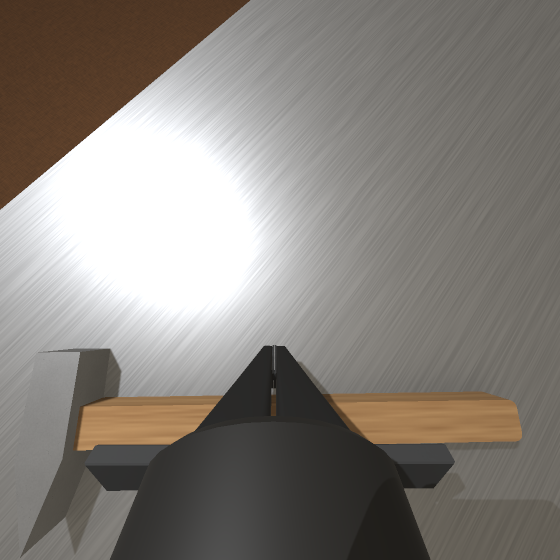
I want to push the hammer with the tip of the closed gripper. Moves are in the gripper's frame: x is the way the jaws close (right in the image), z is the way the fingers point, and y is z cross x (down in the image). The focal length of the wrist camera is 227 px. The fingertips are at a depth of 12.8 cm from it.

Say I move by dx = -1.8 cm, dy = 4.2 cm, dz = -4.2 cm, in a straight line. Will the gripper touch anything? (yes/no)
yes

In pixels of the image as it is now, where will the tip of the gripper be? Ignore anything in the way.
(236, 479)

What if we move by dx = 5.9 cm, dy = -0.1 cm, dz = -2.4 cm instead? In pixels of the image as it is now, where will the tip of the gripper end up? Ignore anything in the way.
(398, 390)

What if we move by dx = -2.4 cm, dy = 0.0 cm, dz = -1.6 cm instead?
(226, 376)

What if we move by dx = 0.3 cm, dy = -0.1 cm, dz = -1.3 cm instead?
(280, 370)

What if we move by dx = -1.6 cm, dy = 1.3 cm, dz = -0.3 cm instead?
(247, 373)
